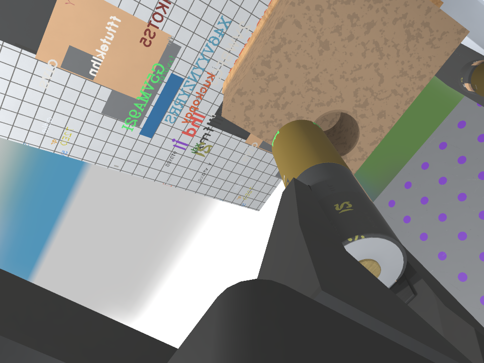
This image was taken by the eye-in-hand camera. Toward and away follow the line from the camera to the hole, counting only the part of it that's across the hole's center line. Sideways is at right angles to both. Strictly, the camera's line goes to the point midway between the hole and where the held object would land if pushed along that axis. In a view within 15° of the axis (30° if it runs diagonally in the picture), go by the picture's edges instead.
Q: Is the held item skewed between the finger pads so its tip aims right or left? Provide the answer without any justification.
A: left

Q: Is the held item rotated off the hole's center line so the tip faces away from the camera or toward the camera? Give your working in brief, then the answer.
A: If it were straight, the held item would be seen about 23° from end-on
It's seen about 28° from end-on
Its tail end leans 28 - 23 = 5° away from the camera, so its tip points toward the camera
Answer: toward

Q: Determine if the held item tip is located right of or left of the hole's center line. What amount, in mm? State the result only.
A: left, 14.8 mm

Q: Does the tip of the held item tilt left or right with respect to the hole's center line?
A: left

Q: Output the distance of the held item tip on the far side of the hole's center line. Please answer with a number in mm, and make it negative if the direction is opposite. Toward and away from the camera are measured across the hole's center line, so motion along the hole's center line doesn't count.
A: -14.4

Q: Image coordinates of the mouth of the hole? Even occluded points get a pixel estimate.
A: [335, 136]

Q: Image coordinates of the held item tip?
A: [298, 145]

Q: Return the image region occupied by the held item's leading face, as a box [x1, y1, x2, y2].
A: [271, 119, 325, 169]

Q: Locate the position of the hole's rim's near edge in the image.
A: [326, 116]

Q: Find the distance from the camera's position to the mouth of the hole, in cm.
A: 18.5 cm

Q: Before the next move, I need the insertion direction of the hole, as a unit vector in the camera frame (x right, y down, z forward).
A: [-0.01, -0.45, 0.90]

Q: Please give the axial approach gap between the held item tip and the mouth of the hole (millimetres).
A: 23.4 mm

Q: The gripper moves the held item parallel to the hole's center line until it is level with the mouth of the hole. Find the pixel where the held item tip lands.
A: [291, 125]
